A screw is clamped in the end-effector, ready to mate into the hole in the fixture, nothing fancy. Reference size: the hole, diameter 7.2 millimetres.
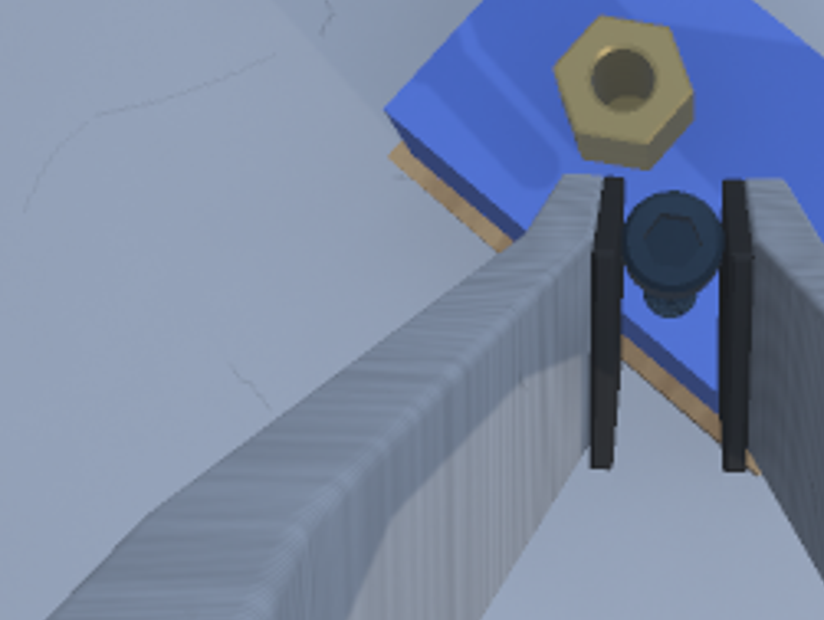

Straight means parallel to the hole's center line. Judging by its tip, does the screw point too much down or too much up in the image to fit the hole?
up
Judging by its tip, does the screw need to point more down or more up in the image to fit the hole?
down
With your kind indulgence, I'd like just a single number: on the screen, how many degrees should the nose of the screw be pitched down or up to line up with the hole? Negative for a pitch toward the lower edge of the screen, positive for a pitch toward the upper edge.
-1.6°
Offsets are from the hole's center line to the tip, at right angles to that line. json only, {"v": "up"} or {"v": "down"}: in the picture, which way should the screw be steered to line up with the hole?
{"v": "up"}
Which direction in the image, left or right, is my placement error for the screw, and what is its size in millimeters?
Right, 5 mm
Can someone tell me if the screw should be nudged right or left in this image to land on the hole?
It should be nudged left.
